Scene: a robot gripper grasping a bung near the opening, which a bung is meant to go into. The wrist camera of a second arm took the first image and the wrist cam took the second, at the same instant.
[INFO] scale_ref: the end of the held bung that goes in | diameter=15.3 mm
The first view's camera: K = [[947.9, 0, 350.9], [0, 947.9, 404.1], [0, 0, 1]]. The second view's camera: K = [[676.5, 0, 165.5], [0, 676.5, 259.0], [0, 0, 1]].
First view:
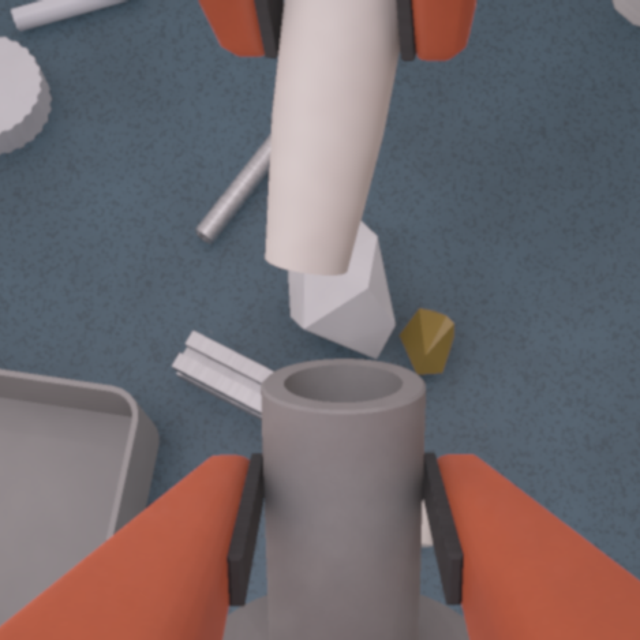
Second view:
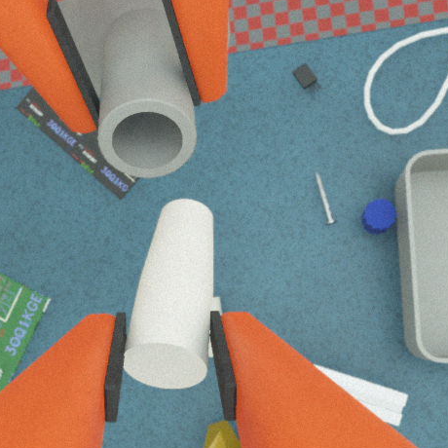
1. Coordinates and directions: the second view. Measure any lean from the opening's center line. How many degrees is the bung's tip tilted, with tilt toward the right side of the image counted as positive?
9°

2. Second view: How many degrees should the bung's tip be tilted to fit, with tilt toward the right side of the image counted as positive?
-9°

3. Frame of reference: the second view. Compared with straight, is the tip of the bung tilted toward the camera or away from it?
The tip is tilted 2° toward the camera.

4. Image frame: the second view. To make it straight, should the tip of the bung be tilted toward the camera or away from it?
The tip should be tilted 2° away from the camera.

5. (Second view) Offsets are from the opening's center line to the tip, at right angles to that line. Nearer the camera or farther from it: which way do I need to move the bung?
Nearer the camera.

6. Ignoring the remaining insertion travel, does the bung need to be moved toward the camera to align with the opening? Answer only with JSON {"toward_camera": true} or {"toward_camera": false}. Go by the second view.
{"toward_camera": true}

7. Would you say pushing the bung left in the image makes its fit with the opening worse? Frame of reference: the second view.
No

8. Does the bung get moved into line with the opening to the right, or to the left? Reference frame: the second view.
left

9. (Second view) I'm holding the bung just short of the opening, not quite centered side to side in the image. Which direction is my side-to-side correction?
Leftward.
